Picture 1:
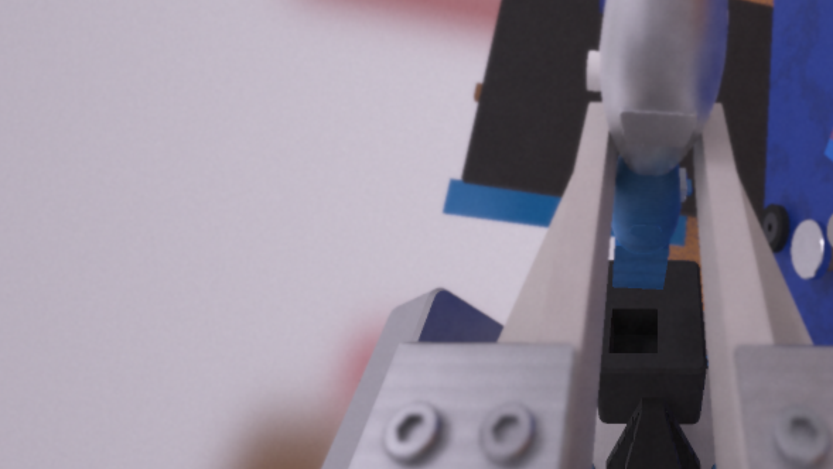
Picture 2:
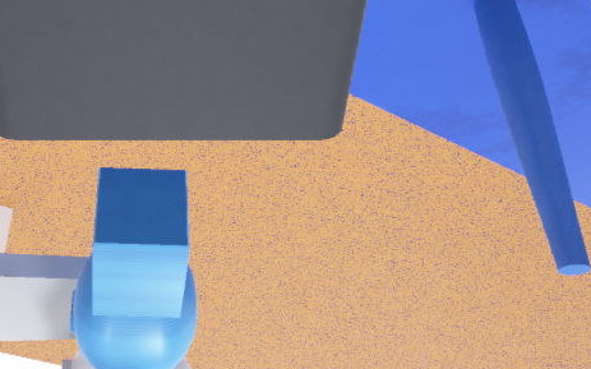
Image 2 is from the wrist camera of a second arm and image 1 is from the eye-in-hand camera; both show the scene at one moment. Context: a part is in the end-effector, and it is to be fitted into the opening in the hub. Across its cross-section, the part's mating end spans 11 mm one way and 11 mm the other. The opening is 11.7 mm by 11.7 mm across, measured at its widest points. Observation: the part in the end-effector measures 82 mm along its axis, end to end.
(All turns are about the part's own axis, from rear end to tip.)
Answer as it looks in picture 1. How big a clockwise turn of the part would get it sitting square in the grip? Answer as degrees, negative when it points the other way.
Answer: 0
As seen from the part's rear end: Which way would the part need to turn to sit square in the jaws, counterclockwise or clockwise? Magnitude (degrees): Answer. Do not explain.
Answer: 0°
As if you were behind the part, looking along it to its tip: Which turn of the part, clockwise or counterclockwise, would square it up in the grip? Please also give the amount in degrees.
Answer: 0°
